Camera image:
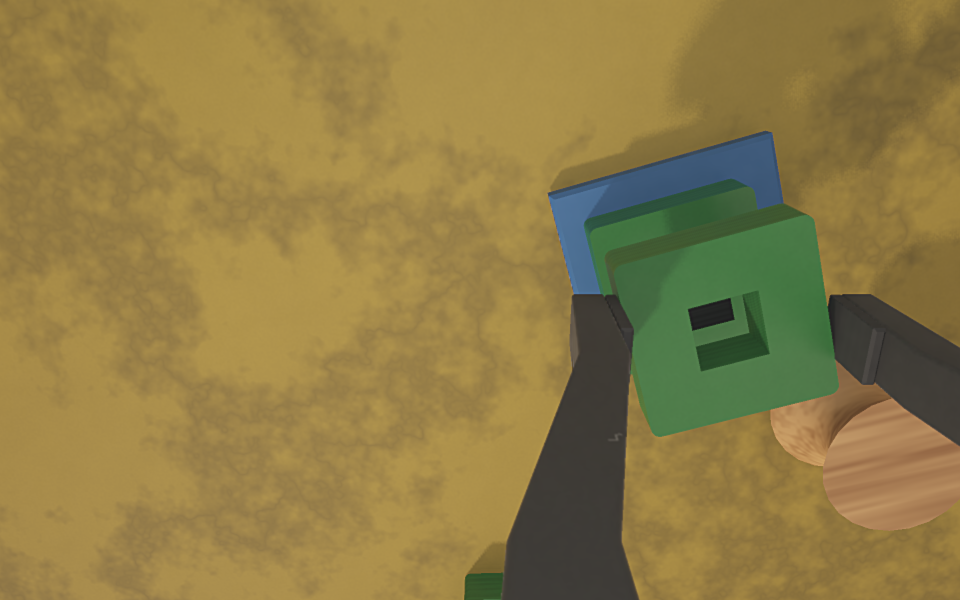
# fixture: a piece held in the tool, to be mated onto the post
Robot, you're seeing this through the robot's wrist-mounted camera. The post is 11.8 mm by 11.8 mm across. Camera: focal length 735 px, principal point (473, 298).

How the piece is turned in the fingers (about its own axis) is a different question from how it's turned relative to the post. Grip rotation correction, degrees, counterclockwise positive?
-16°
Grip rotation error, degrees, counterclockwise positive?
+16°
